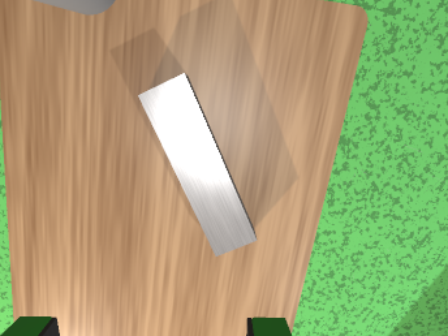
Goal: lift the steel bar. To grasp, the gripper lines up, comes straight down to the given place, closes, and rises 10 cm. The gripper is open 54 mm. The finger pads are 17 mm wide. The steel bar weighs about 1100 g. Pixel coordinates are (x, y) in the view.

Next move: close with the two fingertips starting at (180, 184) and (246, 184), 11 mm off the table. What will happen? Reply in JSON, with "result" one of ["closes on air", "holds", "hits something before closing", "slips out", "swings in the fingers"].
{"result": "swings in the fingers"}
